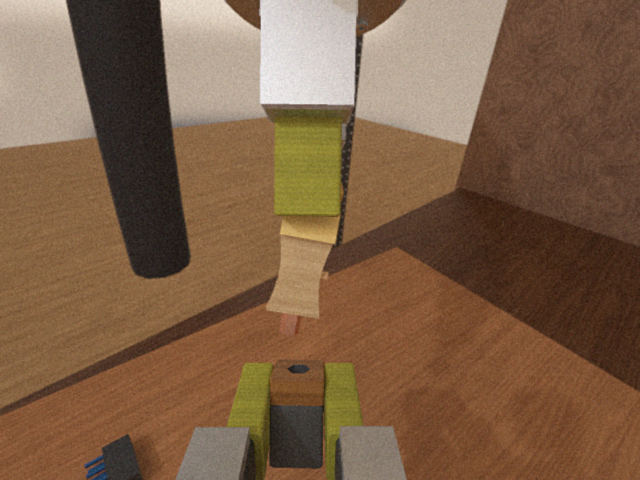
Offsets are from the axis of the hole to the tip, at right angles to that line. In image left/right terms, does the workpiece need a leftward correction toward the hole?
No
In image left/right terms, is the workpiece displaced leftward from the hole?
Yes
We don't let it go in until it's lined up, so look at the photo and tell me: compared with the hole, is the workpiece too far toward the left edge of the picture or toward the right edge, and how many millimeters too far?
Toward the left edge, 4 mm
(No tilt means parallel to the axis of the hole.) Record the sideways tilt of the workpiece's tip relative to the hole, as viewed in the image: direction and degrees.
Left, 10°
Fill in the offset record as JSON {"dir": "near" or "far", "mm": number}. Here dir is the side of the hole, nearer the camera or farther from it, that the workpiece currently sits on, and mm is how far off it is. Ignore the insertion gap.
{"dir": "far", "mm": 2}
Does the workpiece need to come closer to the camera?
Yes.
